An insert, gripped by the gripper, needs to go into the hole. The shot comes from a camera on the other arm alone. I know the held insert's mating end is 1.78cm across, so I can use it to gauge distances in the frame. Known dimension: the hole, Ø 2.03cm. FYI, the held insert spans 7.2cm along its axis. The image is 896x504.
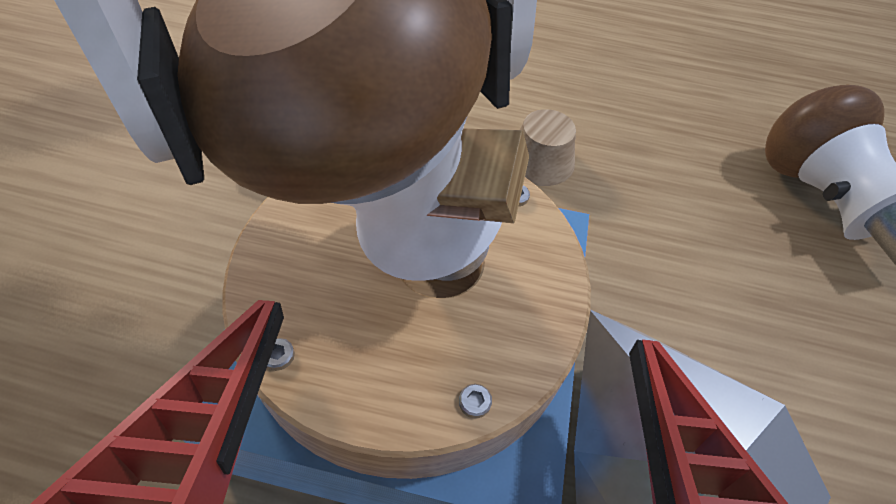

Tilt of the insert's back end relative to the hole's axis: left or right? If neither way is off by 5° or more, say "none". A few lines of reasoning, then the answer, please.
Tip at [452, 246]
50 mm back along its center line: [364, 104]
If it were straight, that would be at [470, 60]
The difference has a component of 101.2 px left
At about 6.6 px/mm, that's 101.2 / 6.6 = 15.3 mm
Its back end leans asin(15.3 / 50) = 18° that way, so its tip points right
So: Left
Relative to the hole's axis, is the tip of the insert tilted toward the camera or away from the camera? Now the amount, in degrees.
Away, 10°
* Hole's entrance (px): [440, 259]
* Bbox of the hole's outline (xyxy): [397, 225, 482, 296]
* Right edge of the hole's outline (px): [482, 262]
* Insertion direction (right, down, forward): [-0.05, 0.56, 0.83]
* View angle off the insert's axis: 30°
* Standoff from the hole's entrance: 5.3 mm
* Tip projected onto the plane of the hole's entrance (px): [451, 258]
